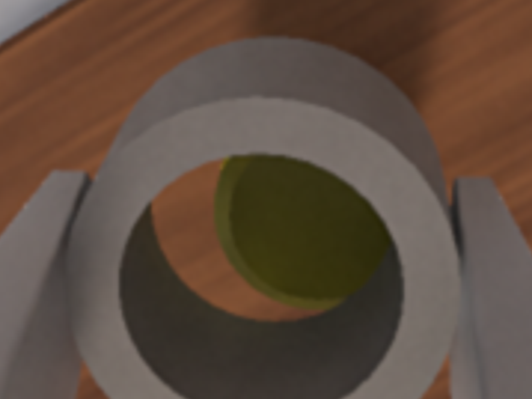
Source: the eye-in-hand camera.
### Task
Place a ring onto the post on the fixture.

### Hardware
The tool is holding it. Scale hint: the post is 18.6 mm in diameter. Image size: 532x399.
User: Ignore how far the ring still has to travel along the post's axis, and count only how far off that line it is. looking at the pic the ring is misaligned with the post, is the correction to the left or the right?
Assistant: to the right
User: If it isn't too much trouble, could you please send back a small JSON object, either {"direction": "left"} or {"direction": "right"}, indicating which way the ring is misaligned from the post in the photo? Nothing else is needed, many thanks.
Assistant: {"direction": "left"}
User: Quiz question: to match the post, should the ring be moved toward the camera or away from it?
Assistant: Away from it
